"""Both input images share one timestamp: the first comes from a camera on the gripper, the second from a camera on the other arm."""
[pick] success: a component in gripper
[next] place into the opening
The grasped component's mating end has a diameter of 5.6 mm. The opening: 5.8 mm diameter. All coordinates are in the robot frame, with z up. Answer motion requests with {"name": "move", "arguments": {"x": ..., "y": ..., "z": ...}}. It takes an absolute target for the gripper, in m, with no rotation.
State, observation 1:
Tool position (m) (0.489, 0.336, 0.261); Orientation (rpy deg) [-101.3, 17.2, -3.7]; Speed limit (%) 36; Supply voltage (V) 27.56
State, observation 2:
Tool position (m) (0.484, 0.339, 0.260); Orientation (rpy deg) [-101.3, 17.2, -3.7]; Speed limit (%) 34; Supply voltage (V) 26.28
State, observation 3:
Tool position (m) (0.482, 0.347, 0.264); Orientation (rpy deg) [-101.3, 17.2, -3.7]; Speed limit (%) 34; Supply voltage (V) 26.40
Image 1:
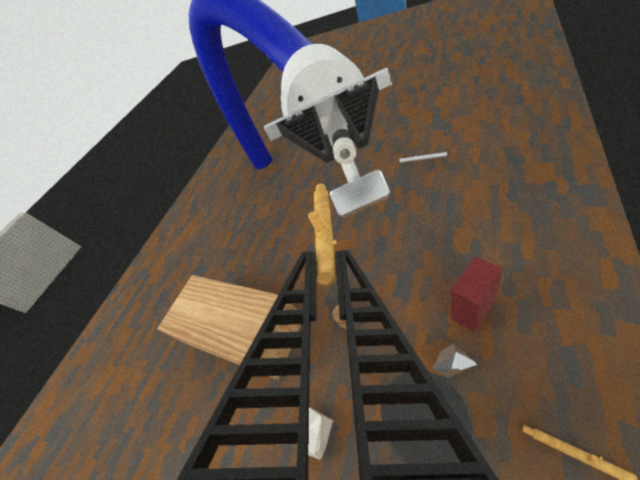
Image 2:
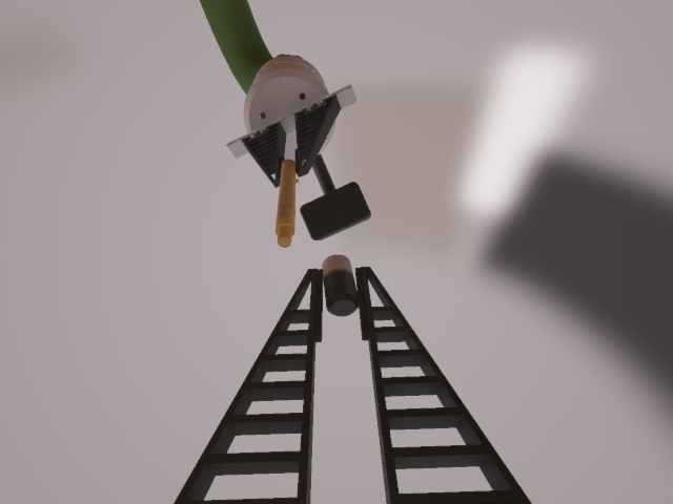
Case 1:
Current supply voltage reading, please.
26.40 V
